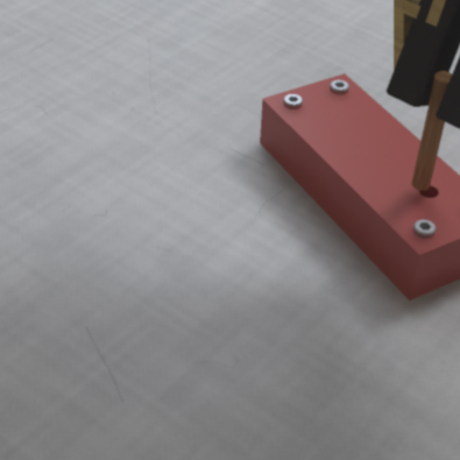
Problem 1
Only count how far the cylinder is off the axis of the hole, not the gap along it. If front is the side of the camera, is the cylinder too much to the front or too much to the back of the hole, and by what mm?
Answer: Too much to the front, 1.1 mm.
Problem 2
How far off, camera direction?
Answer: 1.1 mm too close to the camera.
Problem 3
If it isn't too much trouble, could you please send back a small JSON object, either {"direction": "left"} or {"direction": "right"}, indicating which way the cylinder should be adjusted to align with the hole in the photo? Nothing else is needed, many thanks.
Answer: {"direction": "right"}
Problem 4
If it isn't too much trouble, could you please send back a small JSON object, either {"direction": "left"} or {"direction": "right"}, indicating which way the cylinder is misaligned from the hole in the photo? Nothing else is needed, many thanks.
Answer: {"direction": "left"}
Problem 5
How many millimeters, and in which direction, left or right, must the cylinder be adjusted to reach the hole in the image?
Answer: 2.1 mm, right
